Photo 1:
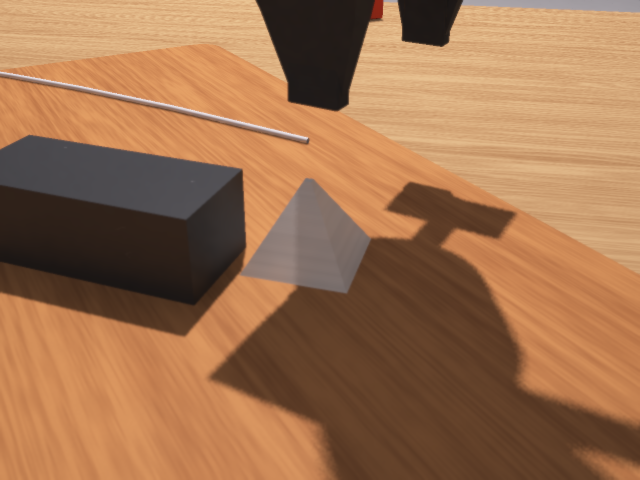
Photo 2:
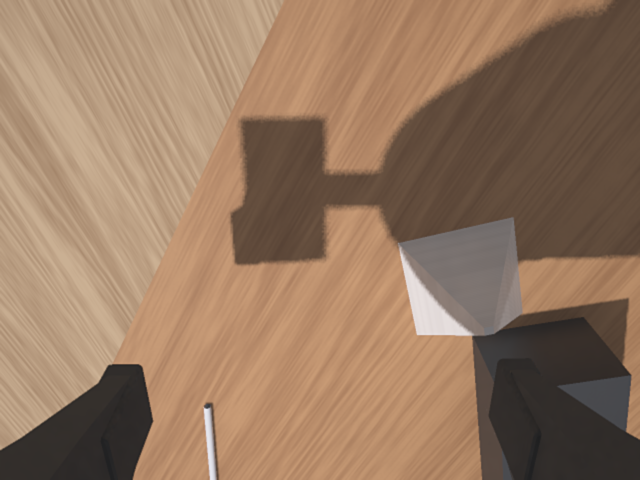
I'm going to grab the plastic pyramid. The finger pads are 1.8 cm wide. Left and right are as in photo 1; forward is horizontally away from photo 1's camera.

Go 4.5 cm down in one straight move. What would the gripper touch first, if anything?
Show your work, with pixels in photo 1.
Path of the gripper's tip: [378, 68] to [373, 170]
Height above the table: 6.2 cm to 1.6 cm
After 2.9 cm, a finger hits the plastic pyramid at [304, 180].
Answer: The plastic pyramid
